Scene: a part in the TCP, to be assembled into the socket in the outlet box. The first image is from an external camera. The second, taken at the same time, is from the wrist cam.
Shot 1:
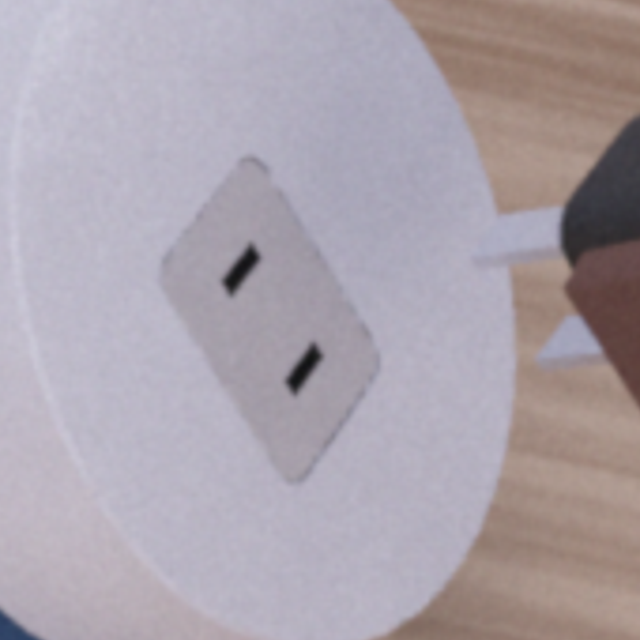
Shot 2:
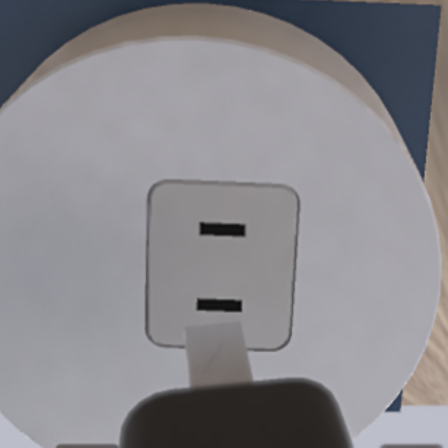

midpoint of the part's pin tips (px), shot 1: (518, 293)
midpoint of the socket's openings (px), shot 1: (272, 319)
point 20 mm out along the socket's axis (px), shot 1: (431, 283)
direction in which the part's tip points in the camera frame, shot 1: [-0.56, 0.07, 0.83]
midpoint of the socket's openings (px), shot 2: (220, 267)
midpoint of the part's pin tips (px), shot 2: (213, 376)
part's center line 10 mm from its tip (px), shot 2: (222, 442)
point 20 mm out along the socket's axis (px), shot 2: (215, 353)
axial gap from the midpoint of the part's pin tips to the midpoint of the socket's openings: 28.5 mm
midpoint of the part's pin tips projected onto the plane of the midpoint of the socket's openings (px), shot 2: (221, 248)
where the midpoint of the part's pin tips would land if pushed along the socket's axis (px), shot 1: (288, 344)
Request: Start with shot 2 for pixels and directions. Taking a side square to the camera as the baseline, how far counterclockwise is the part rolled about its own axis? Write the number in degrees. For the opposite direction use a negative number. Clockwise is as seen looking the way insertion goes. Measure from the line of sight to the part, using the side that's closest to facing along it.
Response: -6.5
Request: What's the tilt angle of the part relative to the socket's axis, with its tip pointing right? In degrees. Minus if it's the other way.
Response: -8.2
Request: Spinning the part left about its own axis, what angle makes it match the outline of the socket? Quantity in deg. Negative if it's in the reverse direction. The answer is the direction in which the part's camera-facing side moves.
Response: -2.5
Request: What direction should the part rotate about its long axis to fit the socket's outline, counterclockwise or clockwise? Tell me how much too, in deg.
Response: 2.5° clockwise
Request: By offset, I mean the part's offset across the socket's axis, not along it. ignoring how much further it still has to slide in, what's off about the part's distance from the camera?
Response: it's too close
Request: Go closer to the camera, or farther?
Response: Farther.
